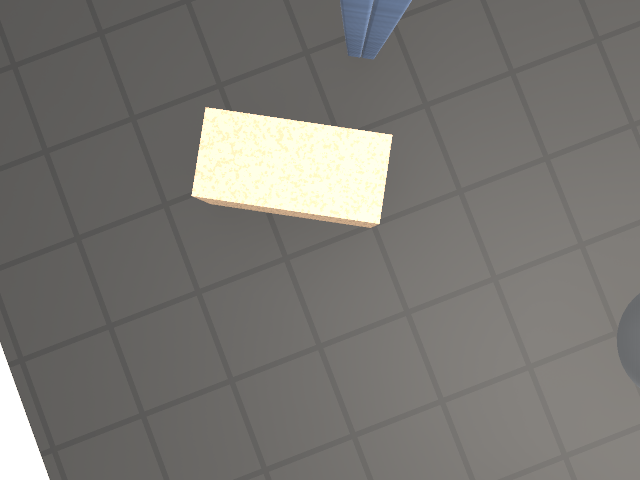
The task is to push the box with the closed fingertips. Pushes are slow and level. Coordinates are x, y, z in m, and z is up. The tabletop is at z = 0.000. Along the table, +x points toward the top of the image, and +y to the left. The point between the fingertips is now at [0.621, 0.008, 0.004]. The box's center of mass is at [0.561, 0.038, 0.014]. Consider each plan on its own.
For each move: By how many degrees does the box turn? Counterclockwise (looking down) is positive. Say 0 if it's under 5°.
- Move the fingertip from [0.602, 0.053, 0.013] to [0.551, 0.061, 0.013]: 44
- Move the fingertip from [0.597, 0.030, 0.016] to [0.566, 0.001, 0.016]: -16
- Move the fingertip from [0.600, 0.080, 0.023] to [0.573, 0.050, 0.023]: 13
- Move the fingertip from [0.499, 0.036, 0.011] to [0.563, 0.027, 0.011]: 23
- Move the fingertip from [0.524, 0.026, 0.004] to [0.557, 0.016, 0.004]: 29
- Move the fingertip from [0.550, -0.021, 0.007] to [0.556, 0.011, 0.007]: 0
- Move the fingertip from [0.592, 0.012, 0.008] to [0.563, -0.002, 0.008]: -20
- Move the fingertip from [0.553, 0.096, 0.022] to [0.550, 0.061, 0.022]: 7
